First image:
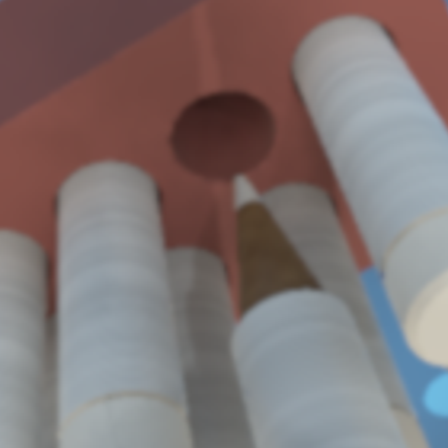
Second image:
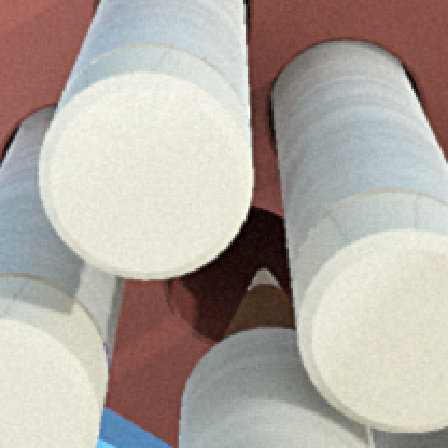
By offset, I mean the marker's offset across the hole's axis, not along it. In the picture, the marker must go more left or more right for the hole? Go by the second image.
More left

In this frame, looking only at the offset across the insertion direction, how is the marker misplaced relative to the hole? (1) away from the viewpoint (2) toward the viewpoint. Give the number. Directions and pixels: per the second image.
2

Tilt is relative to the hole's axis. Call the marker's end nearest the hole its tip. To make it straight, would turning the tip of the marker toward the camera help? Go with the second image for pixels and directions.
Yes

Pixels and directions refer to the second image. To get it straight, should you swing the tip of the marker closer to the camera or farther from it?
closer

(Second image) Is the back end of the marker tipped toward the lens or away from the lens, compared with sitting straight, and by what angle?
Toward the lens, 2°
